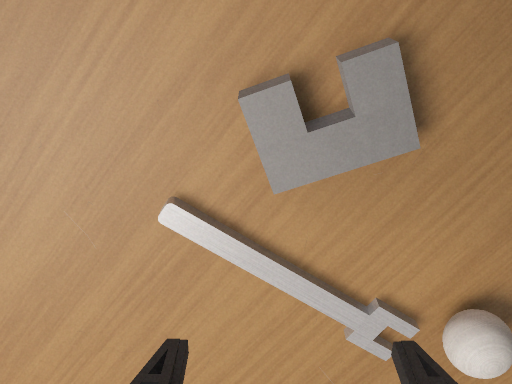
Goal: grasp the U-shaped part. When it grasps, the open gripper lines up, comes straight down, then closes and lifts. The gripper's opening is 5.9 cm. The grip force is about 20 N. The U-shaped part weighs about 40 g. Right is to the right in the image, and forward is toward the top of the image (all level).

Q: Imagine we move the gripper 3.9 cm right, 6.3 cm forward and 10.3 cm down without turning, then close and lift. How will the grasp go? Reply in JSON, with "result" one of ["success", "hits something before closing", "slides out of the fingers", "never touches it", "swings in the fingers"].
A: {"result": "success"}

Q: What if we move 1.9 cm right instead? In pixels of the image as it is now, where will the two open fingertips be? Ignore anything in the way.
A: (252, 345) and (455, 347)

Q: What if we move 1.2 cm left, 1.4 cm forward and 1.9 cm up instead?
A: (124, 362) and (372, 364)

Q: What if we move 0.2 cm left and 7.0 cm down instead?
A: (206, 224) and (342, 225)

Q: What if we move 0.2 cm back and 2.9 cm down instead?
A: (200, 287) and (368, 288)

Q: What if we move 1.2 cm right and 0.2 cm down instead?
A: (229, 339) and (429, 341)

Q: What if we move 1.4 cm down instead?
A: (194, 313) and (380, 315)

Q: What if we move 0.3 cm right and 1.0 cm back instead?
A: (199, 369) and (396, 371)

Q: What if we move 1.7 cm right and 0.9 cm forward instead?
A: (247, 321) and (457, 322)
